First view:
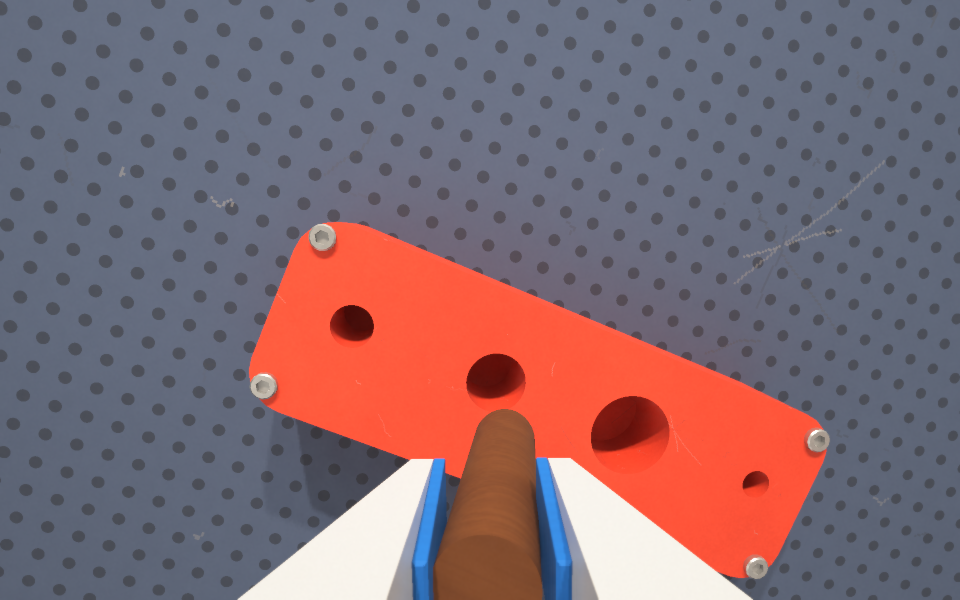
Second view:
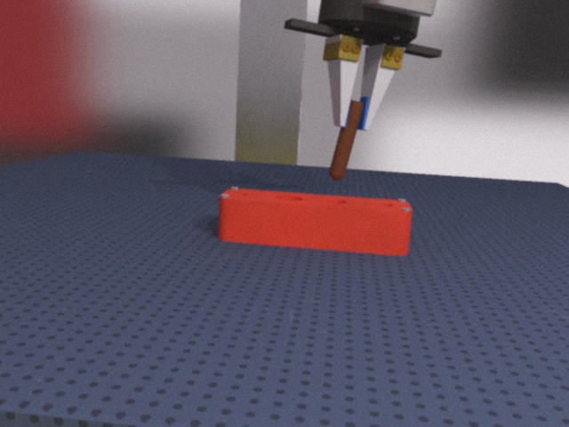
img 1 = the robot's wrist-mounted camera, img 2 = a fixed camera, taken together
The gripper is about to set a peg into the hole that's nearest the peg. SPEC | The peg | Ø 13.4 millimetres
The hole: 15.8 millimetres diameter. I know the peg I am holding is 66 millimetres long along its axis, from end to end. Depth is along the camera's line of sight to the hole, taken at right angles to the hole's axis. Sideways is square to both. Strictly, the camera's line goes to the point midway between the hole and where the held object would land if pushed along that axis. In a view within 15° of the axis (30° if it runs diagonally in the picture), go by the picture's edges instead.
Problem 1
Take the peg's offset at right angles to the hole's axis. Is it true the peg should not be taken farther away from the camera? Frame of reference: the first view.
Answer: Yes
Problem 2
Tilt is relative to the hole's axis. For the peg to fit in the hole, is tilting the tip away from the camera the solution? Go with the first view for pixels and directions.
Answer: No
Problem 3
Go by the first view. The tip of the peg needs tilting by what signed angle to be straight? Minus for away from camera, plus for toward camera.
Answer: +7.5°
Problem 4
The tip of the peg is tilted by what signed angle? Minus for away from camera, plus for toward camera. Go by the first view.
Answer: -7.5°
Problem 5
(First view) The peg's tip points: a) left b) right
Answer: b
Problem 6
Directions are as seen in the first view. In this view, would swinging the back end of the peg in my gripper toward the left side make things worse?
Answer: Yes
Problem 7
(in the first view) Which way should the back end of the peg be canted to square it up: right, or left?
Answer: It should be canted right.
